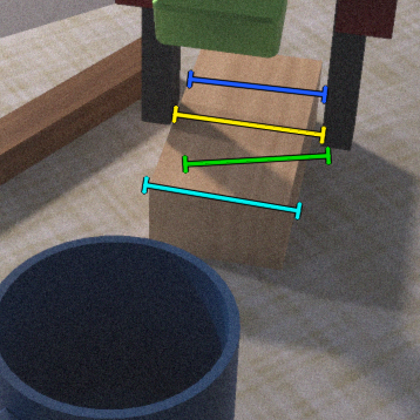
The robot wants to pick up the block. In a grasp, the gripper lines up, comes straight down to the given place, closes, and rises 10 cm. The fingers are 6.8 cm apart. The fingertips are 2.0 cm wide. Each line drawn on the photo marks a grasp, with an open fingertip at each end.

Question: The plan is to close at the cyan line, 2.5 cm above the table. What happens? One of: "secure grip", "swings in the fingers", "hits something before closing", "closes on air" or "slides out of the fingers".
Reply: secure grip
